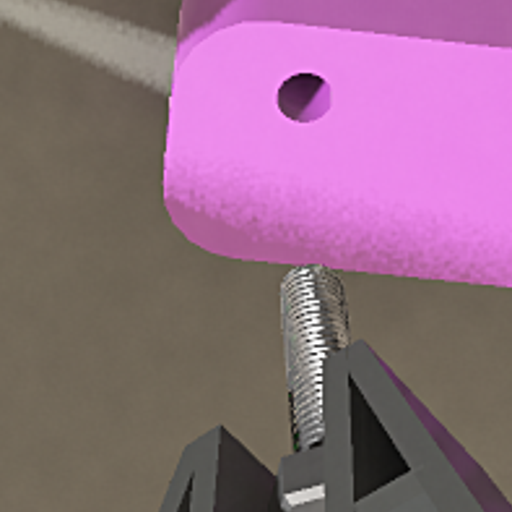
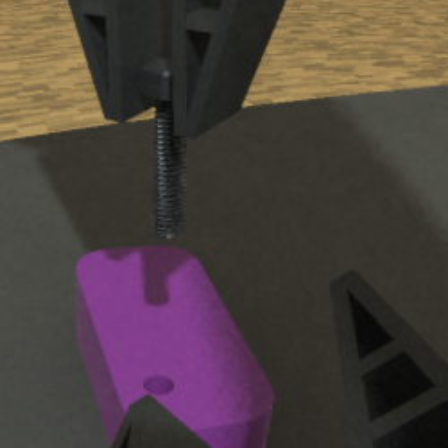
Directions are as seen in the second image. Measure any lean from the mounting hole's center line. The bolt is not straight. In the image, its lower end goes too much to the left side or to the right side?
right

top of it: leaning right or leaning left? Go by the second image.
left
